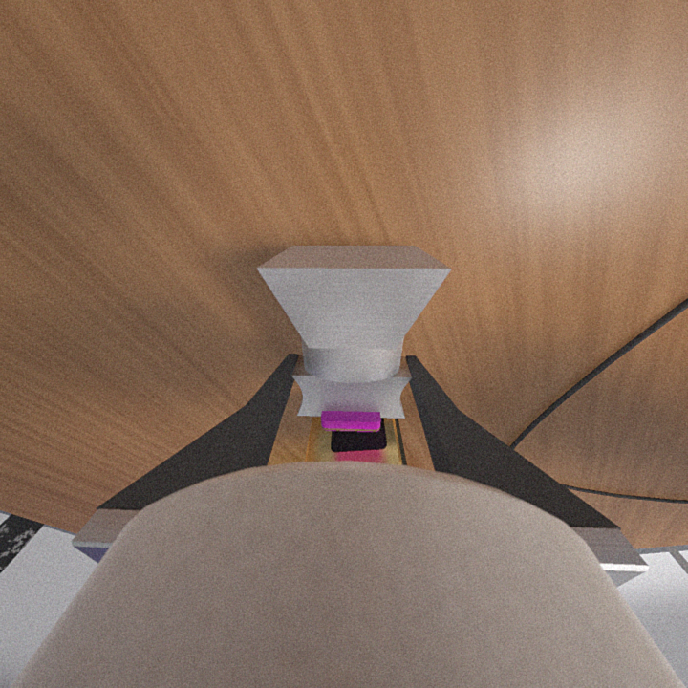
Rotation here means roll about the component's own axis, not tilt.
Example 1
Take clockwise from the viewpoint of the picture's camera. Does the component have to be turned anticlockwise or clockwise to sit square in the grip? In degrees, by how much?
0°
